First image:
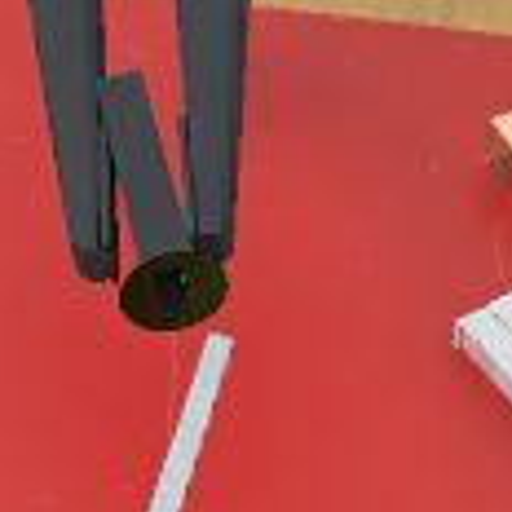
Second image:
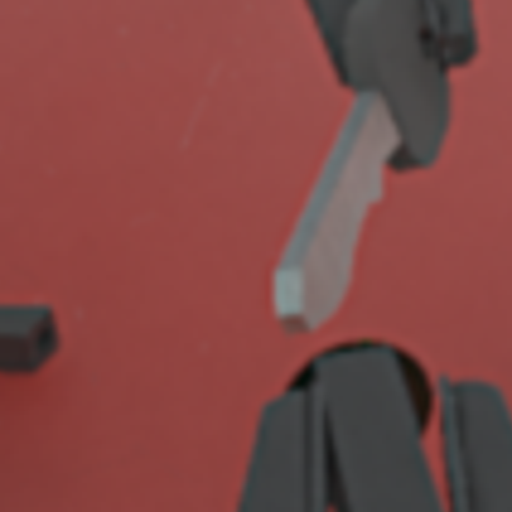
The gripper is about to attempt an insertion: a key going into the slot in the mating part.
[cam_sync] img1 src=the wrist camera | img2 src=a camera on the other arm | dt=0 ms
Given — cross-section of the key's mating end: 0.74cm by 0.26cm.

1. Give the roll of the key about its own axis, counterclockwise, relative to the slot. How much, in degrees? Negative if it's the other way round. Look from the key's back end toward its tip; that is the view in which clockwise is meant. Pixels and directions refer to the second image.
-17.2
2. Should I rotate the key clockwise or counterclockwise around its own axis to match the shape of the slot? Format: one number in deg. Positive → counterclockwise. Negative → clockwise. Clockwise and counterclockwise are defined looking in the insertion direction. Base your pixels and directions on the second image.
17.2
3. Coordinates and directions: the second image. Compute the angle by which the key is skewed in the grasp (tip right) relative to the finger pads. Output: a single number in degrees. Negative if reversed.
-21.3
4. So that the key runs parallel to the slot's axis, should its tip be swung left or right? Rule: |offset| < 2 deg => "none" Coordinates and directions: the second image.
right
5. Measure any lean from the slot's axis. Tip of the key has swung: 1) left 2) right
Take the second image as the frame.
1
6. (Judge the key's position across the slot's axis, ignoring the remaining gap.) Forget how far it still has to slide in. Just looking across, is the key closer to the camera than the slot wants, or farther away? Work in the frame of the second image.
closer
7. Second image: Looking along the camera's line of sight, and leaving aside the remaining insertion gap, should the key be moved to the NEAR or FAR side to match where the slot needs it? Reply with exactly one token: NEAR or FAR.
FAR
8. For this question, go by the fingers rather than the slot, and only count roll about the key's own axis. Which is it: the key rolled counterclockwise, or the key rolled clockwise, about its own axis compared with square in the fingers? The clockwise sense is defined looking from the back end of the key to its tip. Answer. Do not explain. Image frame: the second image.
clockwise
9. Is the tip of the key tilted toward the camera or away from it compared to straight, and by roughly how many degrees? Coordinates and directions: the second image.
Away from the camera, 2.6°
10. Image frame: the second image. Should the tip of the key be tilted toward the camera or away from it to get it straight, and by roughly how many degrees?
Toward the camera, 2.6°
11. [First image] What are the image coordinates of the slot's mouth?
(173, 292)
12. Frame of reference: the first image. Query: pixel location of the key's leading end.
(221, 340)
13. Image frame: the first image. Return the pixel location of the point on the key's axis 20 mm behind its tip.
(177, 475)
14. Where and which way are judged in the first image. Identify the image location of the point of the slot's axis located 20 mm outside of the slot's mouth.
(207, 421)
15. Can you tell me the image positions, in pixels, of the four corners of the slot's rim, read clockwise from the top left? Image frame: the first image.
(154, 272), (182, 265), (192, 312), (165, 318)
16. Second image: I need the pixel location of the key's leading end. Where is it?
(294, 324)
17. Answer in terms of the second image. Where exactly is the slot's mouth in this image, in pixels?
(357, 409)
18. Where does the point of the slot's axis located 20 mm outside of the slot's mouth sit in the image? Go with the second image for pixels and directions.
(322, 280)
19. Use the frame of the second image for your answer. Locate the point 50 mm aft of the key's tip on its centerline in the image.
(412, 45)
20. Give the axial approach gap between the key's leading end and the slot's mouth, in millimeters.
11 mm
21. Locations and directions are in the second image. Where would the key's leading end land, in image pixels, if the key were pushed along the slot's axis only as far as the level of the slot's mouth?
(310, 397)
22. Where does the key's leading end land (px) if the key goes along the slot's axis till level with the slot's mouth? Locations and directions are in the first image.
(202, 274)
